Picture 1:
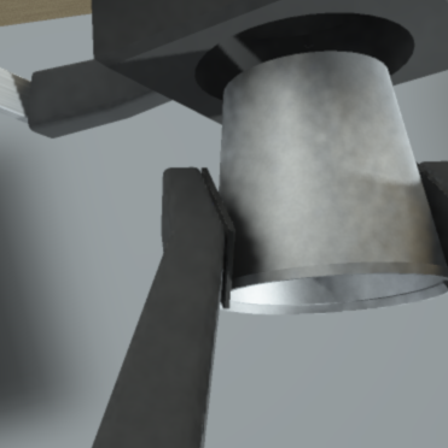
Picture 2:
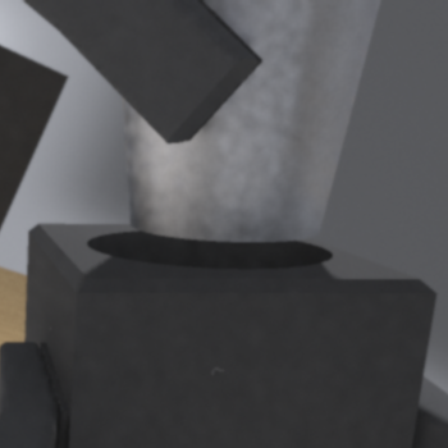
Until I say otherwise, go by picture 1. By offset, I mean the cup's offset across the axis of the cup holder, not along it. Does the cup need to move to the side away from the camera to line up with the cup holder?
No
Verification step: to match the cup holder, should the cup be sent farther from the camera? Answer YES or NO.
NO
